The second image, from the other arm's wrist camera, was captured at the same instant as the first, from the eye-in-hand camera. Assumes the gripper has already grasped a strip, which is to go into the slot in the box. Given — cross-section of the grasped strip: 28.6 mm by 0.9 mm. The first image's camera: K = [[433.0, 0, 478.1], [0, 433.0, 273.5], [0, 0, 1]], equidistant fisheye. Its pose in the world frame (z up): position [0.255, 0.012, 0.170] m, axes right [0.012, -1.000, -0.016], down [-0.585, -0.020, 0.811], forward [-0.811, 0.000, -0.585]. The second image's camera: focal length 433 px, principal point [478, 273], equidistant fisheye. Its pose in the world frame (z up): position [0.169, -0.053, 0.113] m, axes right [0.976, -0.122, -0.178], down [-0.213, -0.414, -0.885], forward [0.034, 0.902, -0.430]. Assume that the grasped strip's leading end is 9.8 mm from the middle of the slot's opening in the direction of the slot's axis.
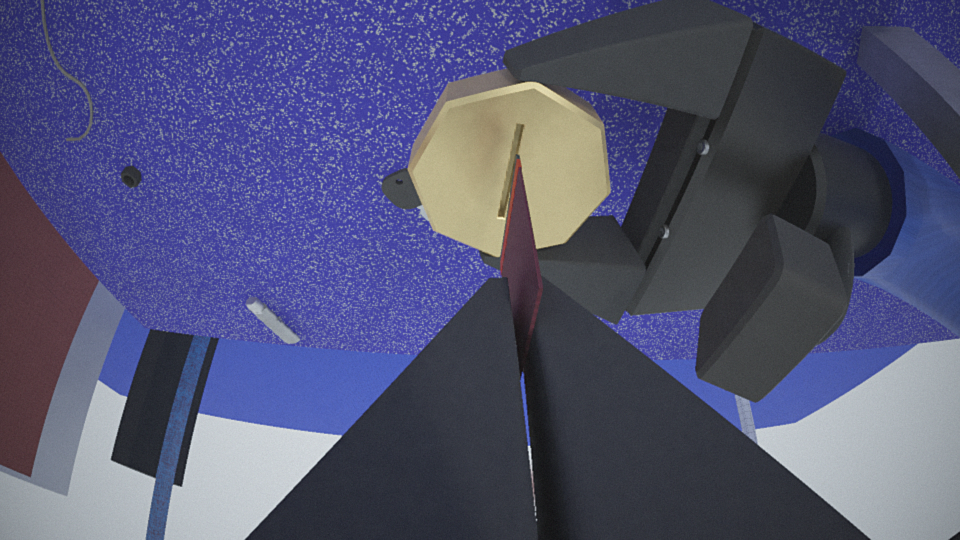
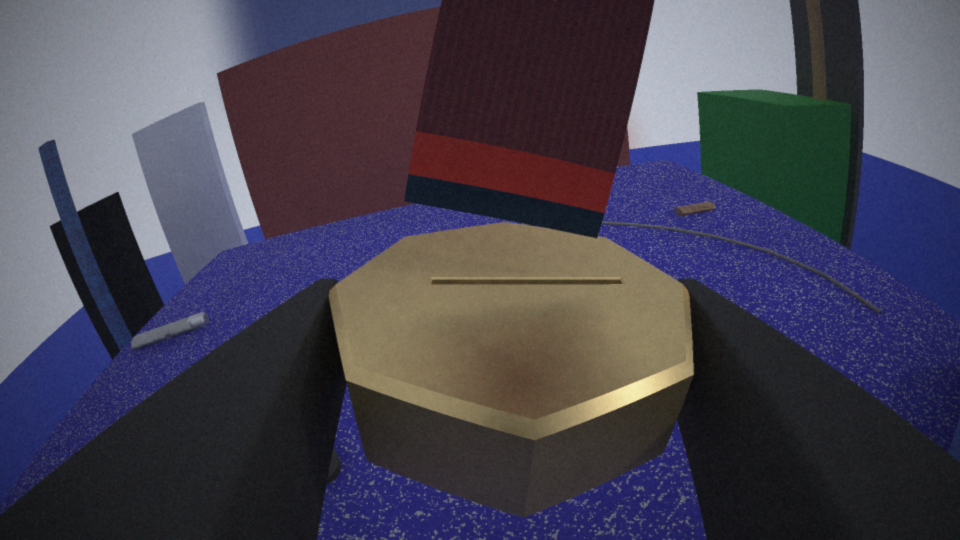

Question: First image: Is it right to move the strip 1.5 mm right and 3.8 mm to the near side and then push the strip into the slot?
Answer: Not yet. Swing the strip's back end 12° to the far side, pivoting on its tip. Then make that move, and push it straight in.
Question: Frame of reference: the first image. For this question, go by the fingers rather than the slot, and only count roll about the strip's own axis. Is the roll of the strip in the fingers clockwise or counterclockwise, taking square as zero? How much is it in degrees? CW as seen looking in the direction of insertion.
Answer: Clockwise, 8°
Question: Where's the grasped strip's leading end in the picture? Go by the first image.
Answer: [509, 207]
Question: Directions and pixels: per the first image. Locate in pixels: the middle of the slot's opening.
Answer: [510, 174]
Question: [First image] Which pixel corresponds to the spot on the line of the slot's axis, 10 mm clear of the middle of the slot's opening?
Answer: [513, 194]
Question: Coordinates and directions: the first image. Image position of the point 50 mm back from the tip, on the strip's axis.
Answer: [519, 336]
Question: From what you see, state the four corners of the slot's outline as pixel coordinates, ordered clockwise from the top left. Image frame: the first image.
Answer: [516, 124], [524, 125], [504, 218], [497, 217]
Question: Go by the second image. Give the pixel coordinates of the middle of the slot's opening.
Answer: [529, 280]
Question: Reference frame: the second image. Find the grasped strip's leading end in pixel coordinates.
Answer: [503, 218]
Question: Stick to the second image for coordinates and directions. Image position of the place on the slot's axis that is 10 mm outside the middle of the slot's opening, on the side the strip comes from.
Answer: [532, 218]
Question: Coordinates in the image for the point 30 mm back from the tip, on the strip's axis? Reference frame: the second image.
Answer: [549, 12]
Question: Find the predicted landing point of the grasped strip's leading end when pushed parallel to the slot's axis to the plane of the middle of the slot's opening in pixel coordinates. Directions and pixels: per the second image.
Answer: [502, 279]
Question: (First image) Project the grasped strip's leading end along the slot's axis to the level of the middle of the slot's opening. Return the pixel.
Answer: [506, 187]
